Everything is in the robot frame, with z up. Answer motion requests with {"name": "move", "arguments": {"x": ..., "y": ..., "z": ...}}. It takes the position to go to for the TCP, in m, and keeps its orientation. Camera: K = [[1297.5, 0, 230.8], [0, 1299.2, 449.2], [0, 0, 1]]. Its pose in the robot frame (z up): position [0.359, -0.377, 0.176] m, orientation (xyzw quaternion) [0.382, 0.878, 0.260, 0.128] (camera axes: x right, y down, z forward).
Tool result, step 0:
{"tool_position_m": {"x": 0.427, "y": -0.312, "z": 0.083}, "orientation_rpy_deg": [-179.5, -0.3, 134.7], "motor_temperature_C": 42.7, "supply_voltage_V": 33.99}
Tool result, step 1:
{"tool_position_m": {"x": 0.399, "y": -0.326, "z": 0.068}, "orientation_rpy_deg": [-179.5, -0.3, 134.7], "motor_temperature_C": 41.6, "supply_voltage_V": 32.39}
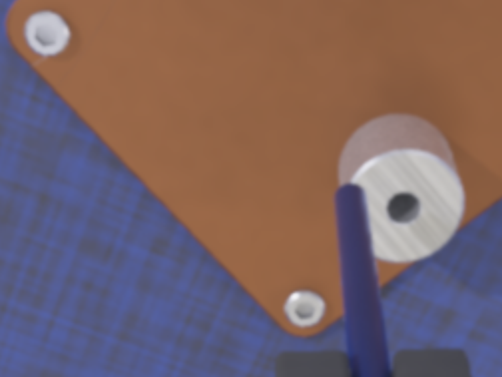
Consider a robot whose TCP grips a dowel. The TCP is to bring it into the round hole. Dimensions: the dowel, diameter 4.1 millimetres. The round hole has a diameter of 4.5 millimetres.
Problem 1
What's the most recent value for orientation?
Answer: [-179.5, -0.3, 134.7]
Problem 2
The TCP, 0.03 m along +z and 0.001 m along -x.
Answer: {"name": "move", "arguments": {"x": 0.398, "y": -0.326, "z": 0.098}}
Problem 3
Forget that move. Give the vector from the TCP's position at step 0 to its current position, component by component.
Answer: {"x": -0.028, "y": -0.014, "z": -0.015}
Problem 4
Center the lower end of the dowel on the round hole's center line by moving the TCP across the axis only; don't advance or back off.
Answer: {"name": "move", "arguments": {"x": 0.398, "y": -0.317, "z": 0.068}}
